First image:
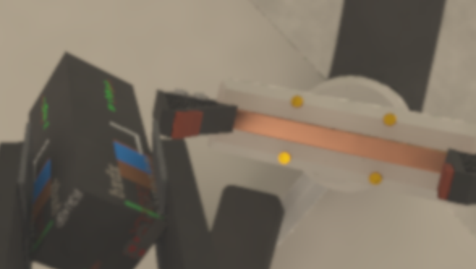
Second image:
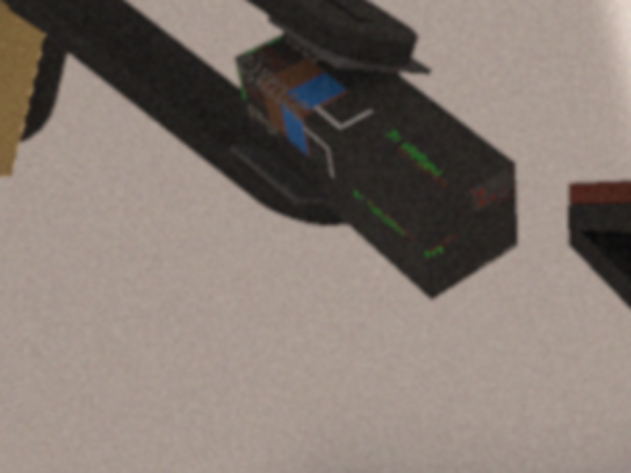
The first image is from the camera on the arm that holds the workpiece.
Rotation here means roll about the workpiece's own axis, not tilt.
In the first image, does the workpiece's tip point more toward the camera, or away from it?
Away
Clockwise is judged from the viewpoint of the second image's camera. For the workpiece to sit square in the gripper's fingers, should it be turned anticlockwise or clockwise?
Clockwise
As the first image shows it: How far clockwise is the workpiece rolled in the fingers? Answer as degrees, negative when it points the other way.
31
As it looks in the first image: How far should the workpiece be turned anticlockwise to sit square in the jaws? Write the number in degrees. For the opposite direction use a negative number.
31
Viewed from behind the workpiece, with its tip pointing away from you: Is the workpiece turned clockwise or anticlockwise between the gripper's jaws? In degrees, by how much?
Clockwise, 31 degrees
